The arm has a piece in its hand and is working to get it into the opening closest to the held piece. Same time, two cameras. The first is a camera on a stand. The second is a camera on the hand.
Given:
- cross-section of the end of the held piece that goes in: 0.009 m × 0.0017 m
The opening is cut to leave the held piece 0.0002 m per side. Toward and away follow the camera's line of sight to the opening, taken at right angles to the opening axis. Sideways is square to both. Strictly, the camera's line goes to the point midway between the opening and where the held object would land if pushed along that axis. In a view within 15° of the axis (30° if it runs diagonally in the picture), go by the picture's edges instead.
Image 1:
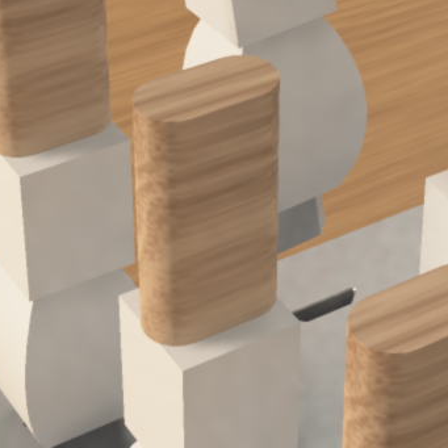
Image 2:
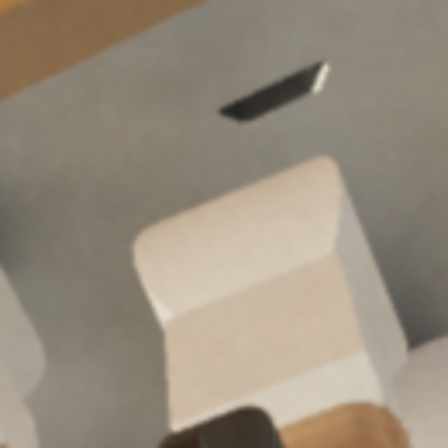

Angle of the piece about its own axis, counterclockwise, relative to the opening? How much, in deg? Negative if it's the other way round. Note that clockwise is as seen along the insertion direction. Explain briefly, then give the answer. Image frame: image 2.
Across its leading end, its midline runs from (200, 227) to (306, 184)
Matched to the opening, that would run from (201, 228) to (306, 183)
So it's rolled about 1° clockwise
Answer: -1
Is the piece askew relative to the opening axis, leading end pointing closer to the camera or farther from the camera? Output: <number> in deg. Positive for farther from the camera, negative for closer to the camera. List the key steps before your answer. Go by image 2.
If it were straight, the piece would be seen about 26° from end-on
It's seen about 20° from end-on
Its tail end leans 26 - 20 = 6° closer to the camera, so its leading end points farther from the camera
Answer: +6
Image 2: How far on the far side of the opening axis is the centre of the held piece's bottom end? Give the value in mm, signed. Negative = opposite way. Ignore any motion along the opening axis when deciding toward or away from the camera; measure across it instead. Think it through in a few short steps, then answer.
Image 2: leading end at (253, 206), opening at (275, 97)
Image 1: leading end at (295, 241), opening at (324, 306)
Let g be the gap along the axis, d the offset away from image 2's camera, and s the offset to the right in image 2
s ≈ -5.4 mm
In image 2 it looks 6.4 mm out along the axis: 0.4 g + 0.92 d + 0.04 s = 6.4
In image 1 it looks 7.2 mm out along the axis: 0.76 g - 0.53 d + 0.39 s = 7.2
Solving: g = 13.2 mm, d = 1.4 mm
Answer: +1.4
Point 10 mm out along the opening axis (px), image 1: (326, 240)
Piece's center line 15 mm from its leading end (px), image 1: (278, 130)
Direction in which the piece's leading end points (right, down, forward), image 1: [0.06, 0.86, 0.51]
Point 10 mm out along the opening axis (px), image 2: (300, 141)
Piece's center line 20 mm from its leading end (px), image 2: (271, 303)
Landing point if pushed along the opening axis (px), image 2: (223, 142)
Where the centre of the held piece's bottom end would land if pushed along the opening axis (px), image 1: (293, 331)
